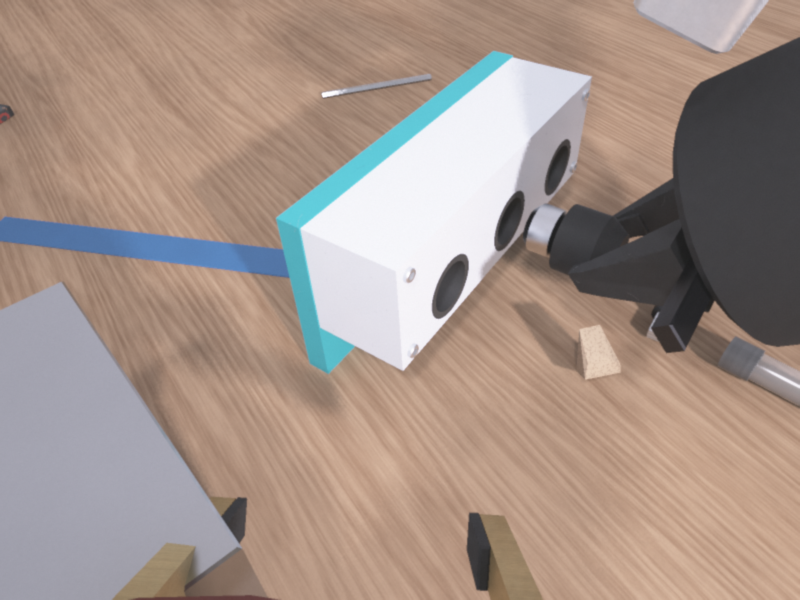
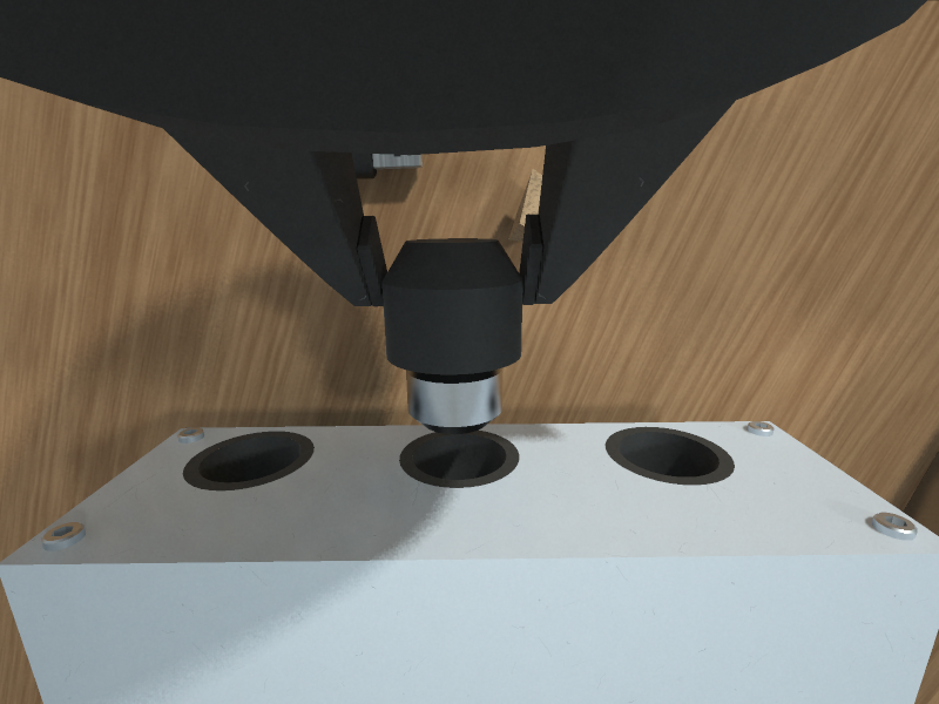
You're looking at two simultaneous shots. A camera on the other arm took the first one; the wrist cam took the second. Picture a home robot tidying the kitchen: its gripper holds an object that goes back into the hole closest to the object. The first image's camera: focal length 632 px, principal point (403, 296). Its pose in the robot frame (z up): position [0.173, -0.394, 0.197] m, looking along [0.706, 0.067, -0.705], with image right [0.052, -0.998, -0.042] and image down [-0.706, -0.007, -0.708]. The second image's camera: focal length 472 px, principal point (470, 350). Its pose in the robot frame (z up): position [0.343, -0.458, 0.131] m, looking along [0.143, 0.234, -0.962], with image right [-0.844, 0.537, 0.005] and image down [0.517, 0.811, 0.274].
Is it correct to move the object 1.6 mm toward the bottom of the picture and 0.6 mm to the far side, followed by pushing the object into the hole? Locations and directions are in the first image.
Yes. It's already straight, so go ahead.
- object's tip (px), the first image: (531, 224)
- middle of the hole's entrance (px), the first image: (509, 221)
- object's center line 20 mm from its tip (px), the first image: (579, 242)
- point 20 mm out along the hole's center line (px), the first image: (556, 238)
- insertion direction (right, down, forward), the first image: [-0.82, -0.38, 0.43]
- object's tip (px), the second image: (455, 419)
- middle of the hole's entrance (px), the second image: (459, 455)
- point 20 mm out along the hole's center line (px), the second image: (457, 364)
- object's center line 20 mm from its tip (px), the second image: (453, 322)
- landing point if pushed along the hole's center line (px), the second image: (456, 458)
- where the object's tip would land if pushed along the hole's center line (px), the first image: (510, 217)
